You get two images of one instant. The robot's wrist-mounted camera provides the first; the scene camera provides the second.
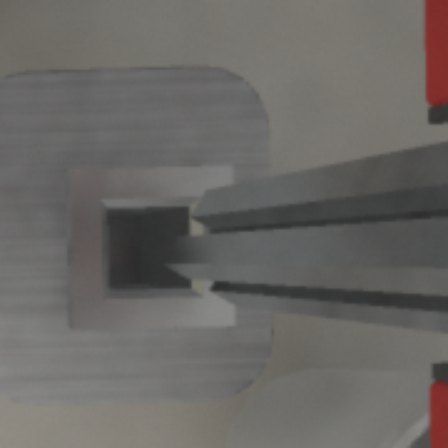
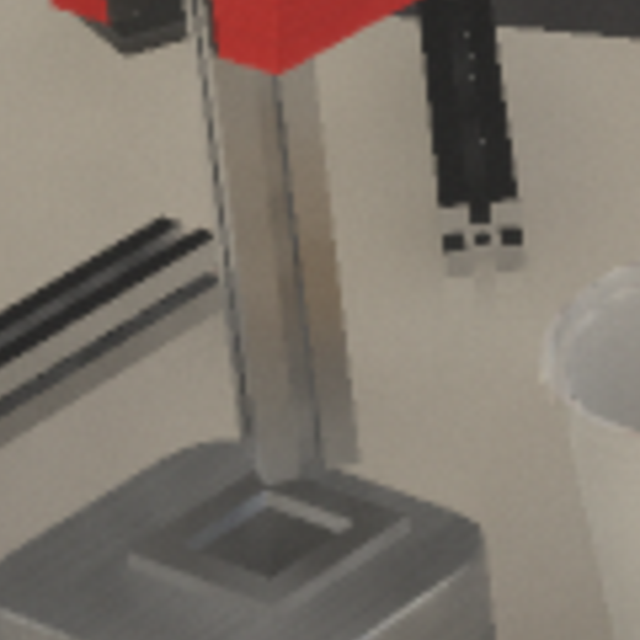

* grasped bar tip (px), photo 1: (220,248)
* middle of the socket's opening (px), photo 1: (152,248)
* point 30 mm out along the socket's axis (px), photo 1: (270,243)
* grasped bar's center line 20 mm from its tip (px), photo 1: (314,245)
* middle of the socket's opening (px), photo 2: (268,533)
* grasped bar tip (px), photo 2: (300,452)
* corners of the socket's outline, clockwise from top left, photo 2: (195,542), (266,496), (340,524), (270,570)
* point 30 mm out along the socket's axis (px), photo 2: (235,277)
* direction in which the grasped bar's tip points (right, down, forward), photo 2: [0.03, 0.91, 0.42]
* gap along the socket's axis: 7 mm
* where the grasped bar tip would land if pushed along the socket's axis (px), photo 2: (307,509)
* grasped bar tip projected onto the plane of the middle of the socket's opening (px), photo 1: (196,248)

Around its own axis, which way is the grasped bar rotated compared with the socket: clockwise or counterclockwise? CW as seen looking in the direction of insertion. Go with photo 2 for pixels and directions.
clockwise

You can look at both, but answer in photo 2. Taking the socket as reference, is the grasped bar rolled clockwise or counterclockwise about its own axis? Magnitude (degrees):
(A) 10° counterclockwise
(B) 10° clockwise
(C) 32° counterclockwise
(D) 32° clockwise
D

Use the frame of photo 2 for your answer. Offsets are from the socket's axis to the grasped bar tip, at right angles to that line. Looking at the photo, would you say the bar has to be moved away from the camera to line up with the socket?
No
